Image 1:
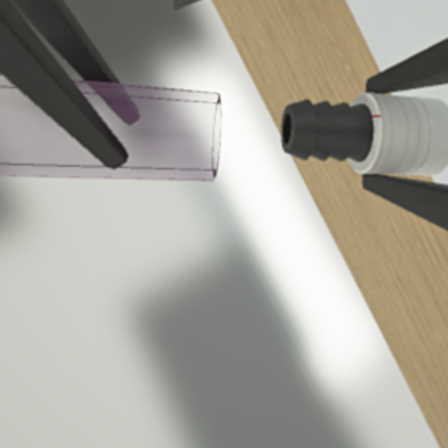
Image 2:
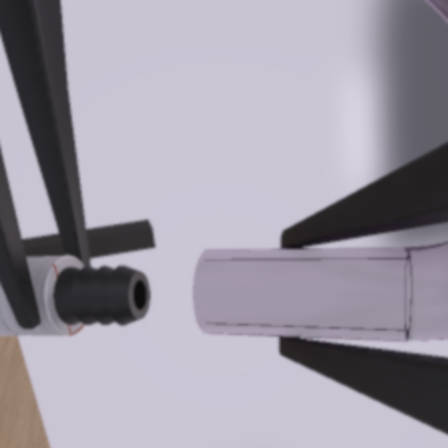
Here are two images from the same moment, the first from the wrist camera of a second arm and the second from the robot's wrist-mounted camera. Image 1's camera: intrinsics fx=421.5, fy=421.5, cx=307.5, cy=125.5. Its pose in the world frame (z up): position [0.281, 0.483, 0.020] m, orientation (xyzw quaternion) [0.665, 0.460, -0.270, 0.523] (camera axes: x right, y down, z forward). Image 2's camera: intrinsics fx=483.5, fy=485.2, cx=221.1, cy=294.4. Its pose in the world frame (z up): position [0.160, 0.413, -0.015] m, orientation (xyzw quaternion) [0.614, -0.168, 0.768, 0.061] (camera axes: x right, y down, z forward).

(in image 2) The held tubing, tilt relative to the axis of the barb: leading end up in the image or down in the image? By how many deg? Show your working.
Leading end at [207, 291]
50 mm back along its center line: [395, 294]
If it were straight, that would be at [395, 289]
The difference has a component of 5.2 px down in the image
At about 4.0 px/mm, that's 5.2 / 4.0 = 1.3 mm
Its tail end leans asin(1.3 / 50) = 1° that way, so its leading end points up in the image
=> 1° up

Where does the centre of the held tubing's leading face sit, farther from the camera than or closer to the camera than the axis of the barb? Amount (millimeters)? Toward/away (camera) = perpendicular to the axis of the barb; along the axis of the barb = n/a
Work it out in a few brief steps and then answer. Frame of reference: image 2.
Image 2: leading end at [207, 291], barb at [140, 295]
Image 1: leading end at [216, 136], barb at [287, 128]
Let g be the gap along the axis, d the offset away from image 2's camera, and s the offset downward in image 2
s ≈ -0.8 mm
In image 2 it looks 18.6 mm out along the axis: 0.89 g + 0.45 d = 18.6
In image 1 it looks 3.1 mm across the axis (down is positive): 0.95 d - 0.31 s = 3.1
Solving: g = 19.4 mm, d = 3.0 mm
=> 3.0 mm farther

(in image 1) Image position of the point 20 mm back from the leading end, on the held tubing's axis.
[136, 132]

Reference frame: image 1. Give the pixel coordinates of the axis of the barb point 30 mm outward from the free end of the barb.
[175, 122]

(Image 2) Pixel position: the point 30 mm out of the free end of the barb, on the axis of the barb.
[241, 294]

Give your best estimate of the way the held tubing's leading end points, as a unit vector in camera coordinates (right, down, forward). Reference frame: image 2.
[-0.96, -0.02, 0.29]

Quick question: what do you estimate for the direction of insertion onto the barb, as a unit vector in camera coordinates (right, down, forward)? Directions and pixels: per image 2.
[-0.96, 0.01, 0.29]

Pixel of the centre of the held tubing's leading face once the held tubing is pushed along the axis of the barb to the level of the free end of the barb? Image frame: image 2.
[144, 292]

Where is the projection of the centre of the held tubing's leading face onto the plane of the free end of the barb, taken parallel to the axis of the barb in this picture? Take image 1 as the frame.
[286, 139]
